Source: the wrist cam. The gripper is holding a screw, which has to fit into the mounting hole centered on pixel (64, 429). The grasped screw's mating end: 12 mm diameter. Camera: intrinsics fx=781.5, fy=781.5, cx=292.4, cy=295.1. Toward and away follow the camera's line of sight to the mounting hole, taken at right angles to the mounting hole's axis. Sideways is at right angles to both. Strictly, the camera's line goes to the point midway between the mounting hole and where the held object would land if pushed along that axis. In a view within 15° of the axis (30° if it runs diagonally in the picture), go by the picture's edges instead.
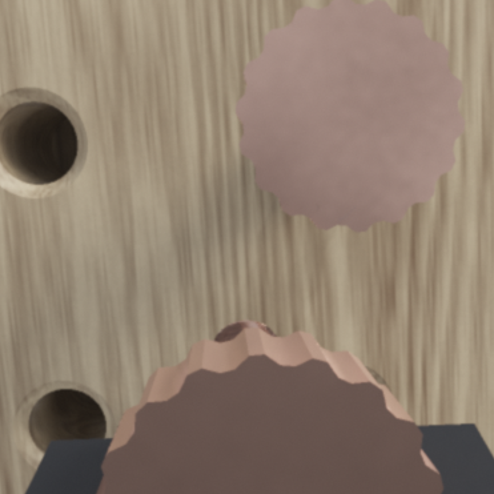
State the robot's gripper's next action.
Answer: Swing the screw's rear end 3° farther from the camera, pivoting on its leading end. Shift the screw 21.9 mm left and 25.3 mm farther from the camera. Then push it straight in.
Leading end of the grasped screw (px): (245, 354)
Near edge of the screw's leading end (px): (260, 322)
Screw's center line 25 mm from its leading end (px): (251, 396)
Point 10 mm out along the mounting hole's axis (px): (49, 451)
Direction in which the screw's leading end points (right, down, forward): [-0.09, -0.14, 0.99]
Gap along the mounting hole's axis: 3.9 mm
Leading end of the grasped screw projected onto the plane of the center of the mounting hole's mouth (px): (246, 349)
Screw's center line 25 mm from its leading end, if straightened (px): (242, 401)
